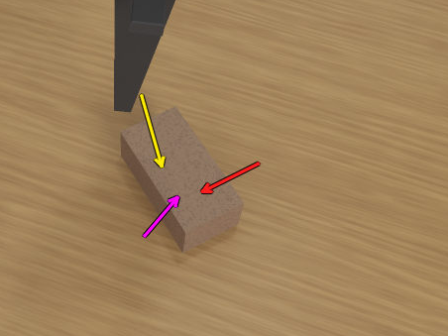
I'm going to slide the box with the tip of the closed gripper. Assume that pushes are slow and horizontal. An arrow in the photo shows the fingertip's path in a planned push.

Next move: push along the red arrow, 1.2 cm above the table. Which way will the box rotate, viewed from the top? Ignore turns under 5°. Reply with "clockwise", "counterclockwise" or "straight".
clockwise
